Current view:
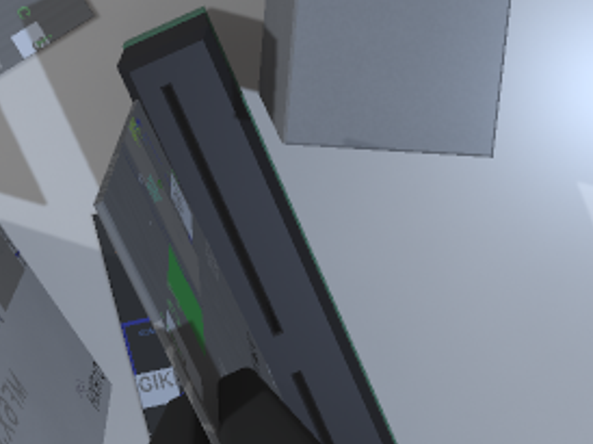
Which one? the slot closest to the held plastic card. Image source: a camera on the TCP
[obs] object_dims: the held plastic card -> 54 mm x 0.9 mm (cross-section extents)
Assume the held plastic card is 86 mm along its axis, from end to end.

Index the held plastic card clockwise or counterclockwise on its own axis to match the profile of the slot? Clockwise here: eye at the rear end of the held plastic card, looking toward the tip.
Clockwise
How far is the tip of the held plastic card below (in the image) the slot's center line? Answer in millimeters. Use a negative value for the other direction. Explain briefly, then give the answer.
Tip at [208, 249], slot at [223, 212]
Gap along the axis ≈ 37.7 mm
Pushed straight in, it lands at [203, 195]
Its miss has a component of 17.3 px up in the image
Scale that way ≈ 4.95 px/mm
Offset = 17.3 / 4.95 = 3.5 mm
Answer: -3.5
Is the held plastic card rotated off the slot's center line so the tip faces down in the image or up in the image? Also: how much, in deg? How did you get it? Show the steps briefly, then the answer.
Tip at [208, 249]
50 mm back along its center line: [219, 347]
If it were straight, that would be at [218, 368]
The difference has a component of 20.8 px up in the image
At about 8.02 px/mm, that's 20.8 / 8.02 = 2.6 mm
Its rear end leans asin(2.6 / 50) = 3° that way, so its tip points down in the image
Answer: Down, 3 degrees
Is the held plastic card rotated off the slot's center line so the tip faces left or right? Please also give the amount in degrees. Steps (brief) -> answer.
Tip at [208, 249]
50 mm back along its center line: [219, 347]
If it were straight, that would be at [218, 368]
The difference has a component of 1.2 px right
At about 8.46 px/mm, that's 1.2 / 8.46 = 0.1 mm
Its rear end leans asin(0.1 / 50) = 0° that way
Answer: 0 degrees
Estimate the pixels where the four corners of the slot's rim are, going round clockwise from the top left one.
[165, 92], [171, 89], [279, 327], [272, 330]
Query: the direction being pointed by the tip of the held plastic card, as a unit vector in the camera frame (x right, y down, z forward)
[0.02, -0.12, 0.99]
